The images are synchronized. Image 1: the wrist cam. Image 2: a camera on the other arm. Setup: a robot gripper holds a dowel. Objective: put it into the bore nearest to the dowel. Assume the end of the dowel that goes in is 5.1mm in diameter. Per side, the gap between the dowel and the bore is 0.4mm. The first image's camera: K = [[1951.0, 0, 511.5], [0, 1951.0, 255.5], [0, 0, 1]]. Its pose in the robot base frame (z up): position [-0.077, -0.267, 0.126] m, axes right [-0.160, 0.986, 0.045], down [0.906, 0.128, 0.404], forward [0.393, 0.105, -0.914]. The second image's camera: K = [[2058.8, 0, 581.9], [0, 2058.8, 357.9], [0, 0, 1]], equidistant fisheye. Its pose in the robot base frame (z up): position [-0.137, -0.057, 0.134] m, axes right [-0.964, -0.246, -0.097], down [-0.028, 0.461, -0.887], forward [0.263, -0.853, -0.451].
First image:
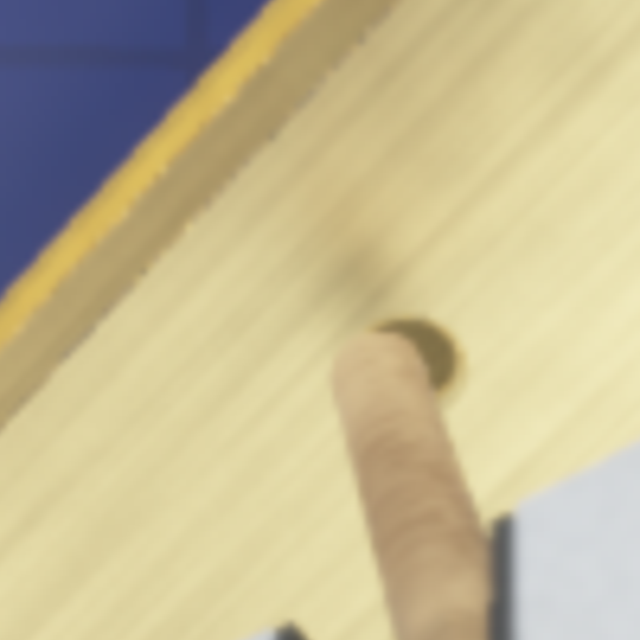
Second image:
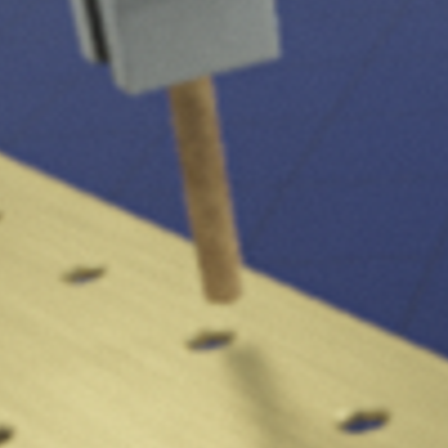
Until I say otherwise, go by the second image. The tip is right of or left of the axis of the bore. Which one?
Right
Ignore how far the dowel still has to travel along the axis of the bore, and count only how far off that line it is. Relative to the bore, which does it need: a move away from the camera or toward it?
toward
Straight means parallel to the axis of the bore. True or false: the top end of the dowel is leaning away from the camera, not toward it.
False
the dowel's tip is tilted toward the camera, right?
no
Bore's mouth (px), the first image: (407, 370)
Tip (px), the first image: (377, 375)
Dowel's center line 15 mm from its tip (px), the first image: (416, 501)
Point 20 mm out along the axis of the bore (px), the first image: (405, 562)
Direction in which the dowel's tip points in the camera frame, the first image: [-0.19, -0.34, 0.92]
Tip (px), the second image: (223, 294)
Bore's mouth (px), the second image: (209, 338)
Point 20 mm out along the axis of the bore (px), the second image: (180, 189)
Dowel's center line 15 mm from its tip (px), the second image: (206, 188)
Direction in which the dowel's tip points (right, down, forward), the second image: [0.04, 0.81, 0.58]
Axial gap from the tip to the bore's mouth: 5.2 mm
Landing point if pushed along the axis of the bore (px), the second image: (230, 332)
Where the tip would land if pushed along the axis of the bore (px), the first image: (378, 332)
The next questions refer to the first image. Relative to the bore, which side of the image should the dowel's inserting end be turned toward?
Right
